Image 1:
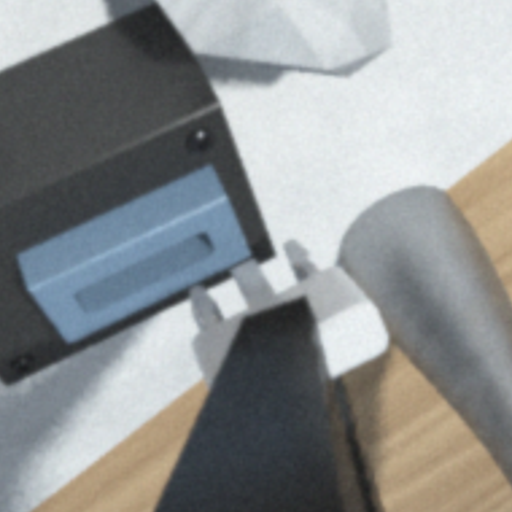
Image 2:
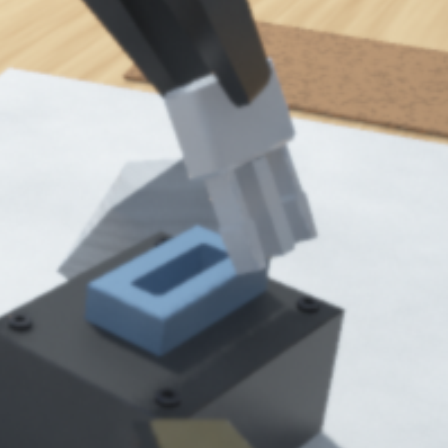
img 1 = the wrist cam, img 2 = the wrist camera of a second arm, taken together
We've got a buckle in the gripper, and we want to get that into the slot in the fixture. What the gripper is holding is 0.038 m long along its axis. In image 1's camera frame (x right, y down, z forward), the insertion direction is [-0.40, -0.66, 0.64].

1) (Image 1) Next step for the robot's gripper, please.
Tilt the buckle's tail end 31° to the far side, pivoting on its tip. Move the buckle 16 mm left and 12 mm to the near side. Then guide it straight in.

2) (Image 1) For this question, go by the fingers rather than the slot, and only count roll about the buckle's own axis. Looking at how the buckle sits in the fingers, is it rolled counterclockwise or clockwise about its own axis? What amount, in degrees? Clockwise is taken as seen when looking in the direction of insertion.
0°
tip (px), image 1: [248, 277]
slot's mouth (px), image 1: [145, 273]
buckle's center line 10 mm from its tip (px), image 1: [260, 298]
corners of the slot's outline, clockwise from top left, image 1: [71, 293], [206, 229], [216, 253], [86, 316]
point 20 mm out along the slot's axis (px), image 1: [184, 365]
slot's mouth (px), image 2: [181, 268]
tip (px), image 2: [278, 255]
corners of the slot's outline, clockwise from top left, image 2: [127, 283], [203, 241], [233, 254], [158, 298]
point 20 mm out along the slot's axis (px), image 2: [192, 176]
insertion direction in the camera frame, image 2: [-0.04, 0.86, 0.50]
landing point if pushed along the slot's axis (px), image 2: [276, 263]
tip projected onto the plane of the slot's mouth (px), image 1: [244, 270]
